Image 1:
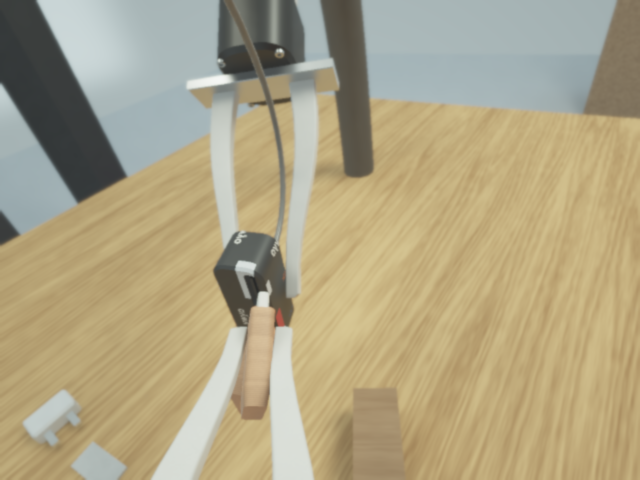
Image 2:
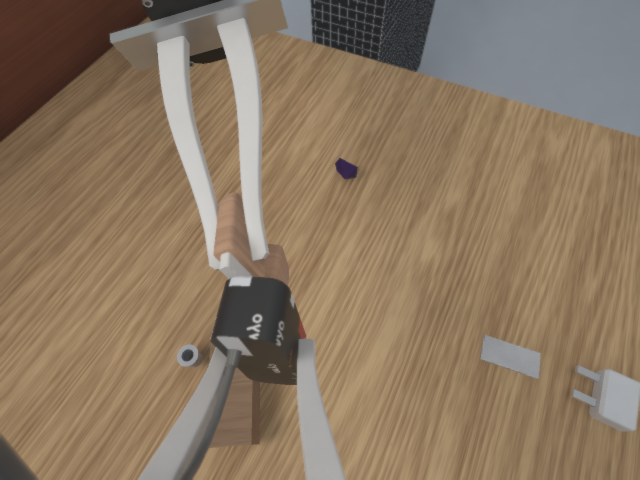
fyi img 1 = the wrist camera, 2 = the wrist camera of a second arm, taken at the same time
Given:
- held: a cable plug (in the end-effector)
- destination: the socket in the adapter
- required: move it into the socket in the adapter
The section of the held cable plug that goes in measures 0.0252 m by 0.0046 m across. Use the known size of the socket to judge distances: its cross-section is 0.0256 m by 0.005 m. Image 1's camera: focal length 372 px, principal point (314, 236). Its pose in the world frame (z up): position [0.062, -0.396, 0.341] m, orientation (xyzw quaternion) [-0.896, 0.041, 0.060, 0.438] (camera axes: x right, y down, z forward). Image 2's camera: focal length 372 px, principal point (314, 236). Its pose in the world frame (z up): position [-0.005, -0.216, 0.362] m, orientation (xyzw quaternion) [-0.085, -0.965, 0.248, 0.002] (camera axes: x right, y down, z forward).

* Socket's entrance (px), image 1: (254, 293)
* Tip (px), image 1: (261, 304)
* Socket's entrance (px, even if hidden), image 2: (247, 293)
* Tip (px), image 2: (239, 283)
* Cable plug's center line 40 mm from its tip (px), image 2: (242, 219)
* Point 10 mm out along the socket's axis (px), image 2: (252, 271)
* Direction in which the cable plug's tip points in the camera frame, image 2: [0.11, 0.71, -0.70]
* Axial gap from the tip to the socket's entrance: 4.7 mm
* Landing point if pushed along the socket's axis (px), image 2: (237, 293)
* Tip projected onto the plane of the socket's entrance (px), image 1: (265, 296)

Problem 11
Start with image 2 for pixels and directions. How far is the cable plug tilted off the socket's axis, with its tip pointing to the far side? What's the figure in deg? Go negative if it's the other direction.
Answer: -14

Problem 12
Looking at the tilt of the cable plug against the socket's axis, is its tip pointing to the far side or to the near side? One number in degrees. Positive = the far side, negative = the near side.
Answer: -14

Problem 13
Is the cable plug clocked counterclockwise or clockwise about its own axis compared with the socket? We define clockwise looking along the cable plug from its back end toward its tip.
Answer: Clockwise

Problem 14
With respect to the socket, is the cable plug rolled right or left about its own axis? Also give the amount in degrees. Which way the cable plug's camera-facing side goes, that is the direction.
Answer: Left, 18 deg

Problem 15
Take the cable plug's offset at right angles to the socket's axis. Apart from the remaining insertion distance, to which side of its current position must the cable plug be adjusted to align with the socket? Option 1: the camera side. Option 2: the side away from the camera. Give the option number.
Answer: 1

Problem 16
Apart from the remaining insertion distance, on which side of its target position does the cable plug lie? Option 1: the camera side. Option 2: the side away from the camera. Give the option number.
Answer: 2

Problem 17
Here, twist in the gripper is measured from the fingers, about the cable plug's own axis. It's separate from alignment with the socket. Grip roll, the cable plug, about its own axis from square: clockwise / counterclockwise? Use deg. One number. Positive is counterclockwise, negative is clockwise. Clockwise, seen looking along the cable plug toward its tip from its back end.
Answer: -11

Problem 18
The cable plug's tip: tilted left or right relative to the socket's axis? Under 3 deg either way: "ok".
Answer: Right

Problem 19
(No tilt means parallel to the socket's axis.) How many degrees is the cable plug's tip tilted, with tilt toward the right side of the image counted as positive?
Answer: 9°
